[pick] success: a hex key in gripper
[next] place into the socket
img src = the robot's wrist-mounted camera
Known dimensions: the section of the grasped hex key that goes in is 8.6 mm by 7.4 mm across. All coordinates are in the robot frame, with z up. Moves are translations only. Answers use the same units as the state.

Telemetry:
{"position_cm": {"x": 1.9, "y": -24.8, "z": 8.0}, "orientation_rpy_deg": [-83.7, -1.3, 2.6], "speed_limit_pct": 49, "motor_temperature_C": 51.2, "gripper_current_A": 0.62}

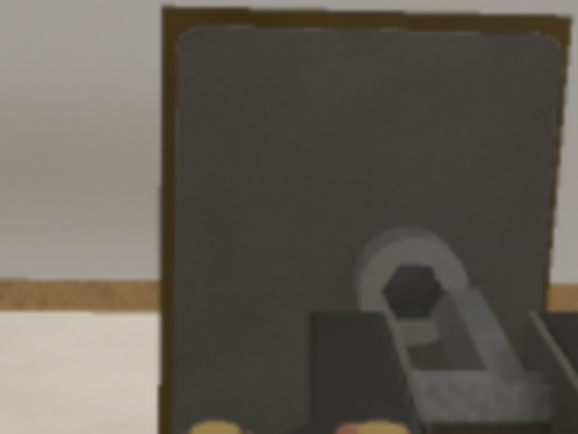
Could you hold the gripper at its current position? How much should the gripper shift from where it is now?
{"x": 0.0, "y": 0.0, "z": 0.0}
